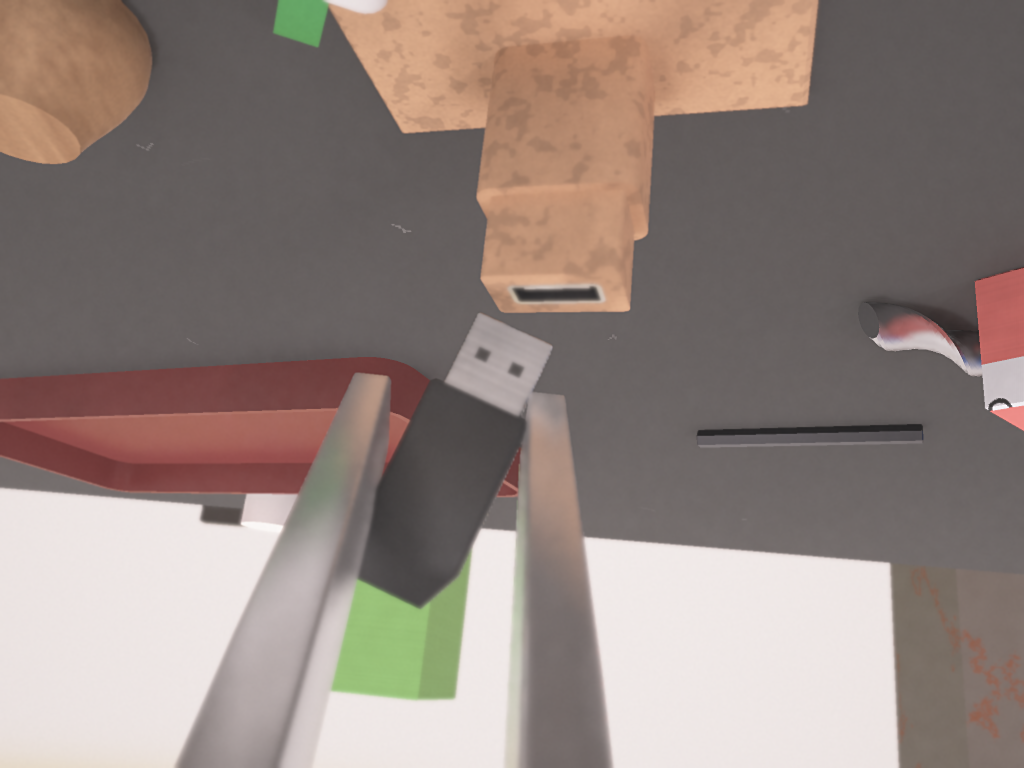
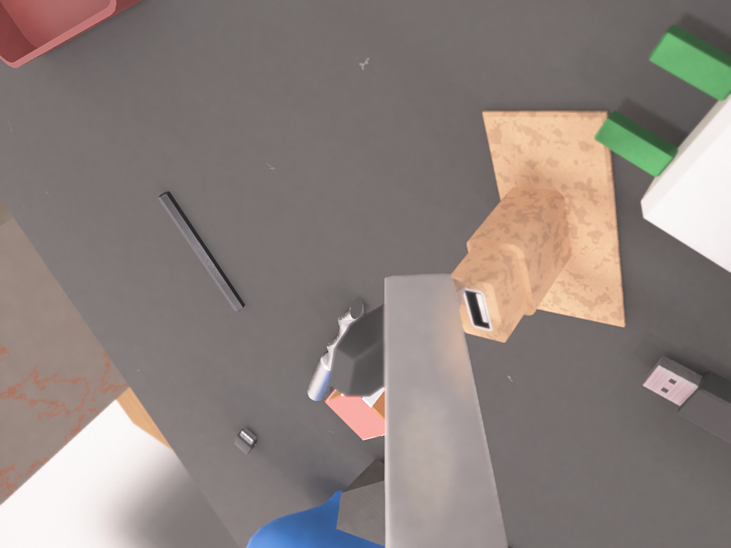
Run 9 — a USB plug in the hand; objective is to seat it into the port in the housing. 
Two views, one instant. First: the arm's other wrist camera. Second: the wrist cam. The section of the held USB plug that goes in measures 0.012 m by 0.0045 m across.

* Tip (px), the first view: (515, 332)
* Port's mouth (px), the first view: (556, 294)
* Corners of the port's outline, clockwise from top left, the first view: (511, 287), (596, 285), (601, 300), (519, 301)
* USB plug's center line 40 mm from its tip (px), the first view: (393, 584)
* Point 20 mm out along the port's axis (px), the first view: (544, 425)
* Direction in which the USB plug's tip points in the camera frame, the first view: [0.42, -0.88, 0.21]
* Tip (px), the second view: (453, 301)
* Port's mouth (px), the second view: (477, 309)
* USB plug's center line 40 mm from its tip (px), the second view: (345, 369)
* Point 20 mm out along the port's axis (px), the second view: (437, 364)
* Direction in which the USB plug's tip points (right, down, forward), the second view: [0.64, -0.32, 0.70]
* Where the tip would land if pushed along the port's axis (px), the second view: (463, 288)
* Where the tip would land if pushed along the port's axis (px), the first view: (518, 302)
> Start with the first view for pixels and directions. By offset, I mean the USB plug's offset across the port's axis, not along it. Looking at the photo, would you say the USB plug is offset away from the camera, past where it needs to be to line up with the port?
Yes
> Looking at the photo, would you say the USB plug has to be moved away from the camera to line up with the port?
No
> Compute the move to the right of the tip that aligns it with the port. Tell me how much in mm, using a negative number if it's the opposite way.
5
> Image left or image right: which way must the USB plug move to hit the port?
Image right
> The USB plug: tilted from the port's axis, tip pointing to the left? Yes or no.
No
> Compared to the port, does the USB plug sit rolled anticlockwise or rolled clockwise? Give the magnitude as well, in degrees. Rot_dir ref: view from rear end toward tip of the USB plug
Clockwise, 18°
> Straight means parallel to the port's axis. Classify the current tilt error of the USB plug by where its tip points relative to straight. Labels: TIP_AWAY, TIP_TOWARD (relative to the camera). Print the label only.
TIP_TOWARD
